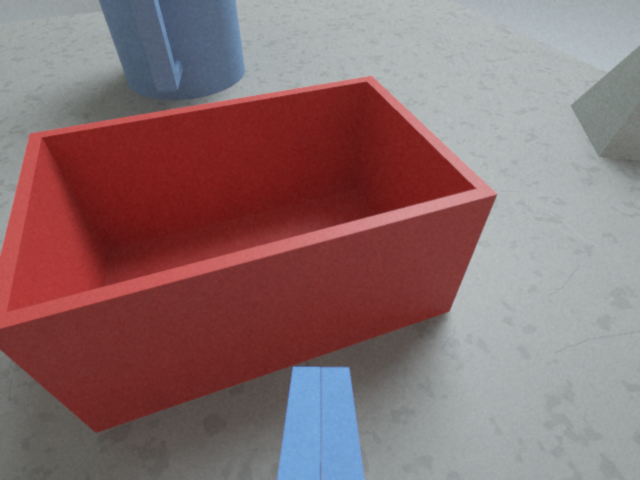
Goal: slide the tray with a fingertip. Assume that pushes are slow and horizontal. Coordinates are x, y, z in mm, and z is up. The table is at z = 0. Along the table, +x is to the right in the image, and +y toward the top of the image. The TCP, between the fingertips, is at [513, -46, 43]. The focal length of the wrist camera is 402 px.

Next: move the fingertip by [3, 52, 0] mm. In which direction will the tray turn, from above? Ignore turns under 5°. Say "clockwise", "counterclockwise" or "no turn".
counterclockwise

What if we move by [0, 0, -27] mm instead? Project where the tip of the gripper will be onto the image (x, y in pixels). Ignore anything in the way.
[320, 442]

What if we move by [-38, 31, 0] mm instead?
[179, 287]
